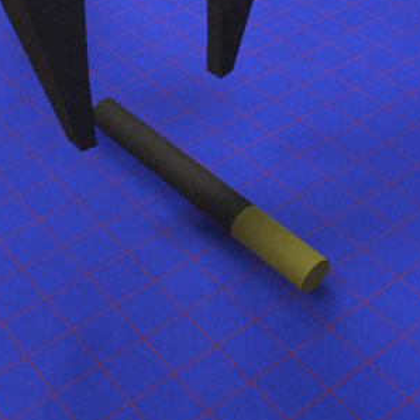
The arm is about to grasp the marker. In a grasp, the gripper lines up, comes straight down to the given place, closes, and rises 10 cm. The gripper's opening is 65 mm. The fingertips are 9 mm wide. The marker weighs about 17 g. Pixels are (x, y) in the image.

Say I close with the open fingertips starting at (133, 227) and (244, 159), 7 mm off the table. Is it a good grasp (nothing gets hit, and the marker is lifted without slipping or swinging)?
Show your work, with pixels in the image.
Way in: clear.
The fingers overlap it by 9 mm from their tips.
Width at the pads: 15 mm
Once gripped, the pads press on it head-on.
Weight: about 17 g
Center of mass: (198, 185), 0 mm horizontally from the middle of where it's gripped
The pads can hold that.
Answer: Yes
